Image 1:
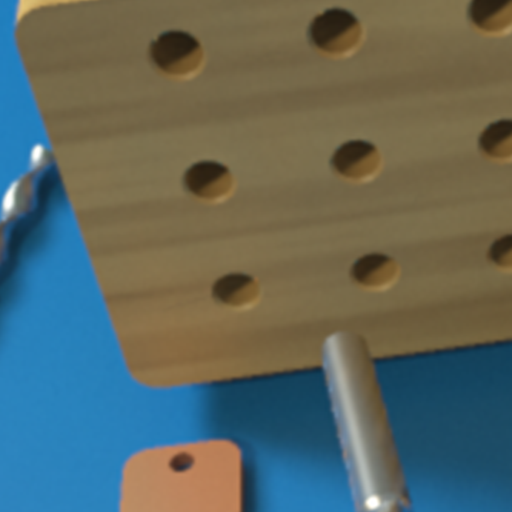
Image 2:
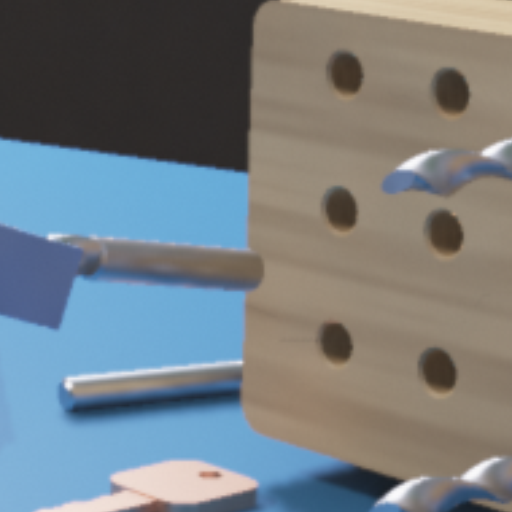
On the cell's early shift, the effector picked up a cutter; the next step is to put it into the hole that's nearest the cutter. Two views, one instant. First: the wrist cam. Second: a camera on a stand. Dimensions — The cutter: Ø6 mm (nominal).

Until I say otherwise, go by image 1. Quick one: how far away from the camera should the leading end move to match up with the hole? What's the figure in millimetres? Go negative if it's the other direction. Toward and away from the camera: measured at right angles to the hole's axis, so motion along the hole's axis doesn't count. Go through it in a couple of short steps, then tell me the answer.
Image 1: leading end at (344, 348), hole at (357, 162)
Image 2: leading end at (250, 271), hole at (443, 234)
Let g be the gap along the axis, d the offset away from image 1's camera, and s the offset to the right in image 1
s ≈ -4.3 mm
In image 1 it looks 22.9 mm out along the axis: 0.6 g + 0.8 d + 0.01 s = 22.9
In image 2 it looks 0.2 mm across the axis (down is positive): 0.94 d + 0.35 s = 0.2
Solving: g = 35.8 mm, d = 1.8 mm
So: -1.8
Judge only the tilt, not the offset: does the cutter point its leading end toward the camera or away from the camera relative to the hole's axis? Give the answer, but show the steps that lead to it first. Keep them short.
If it were straight, the cutter would be seen about 44° from end-on
It's seen about 33° from end-on
Its tail end leans 44 - 33 = 11° toward the camera, so its leading end points away from the camera
So: away
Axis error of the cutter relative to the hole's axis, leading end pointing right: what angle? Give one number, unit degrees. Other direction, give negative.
-5
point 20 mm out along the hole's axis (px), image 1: (367, 253)
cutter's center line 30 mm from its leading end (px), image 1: (380, 493)
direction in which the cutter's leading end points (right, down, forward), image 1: [-0.19, -0.54, 0.82]
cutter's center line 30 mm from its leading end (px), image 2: (110, 260)
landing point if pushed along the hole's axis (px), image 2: (420, 239)
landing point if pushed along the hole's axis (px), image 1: (328, 175)
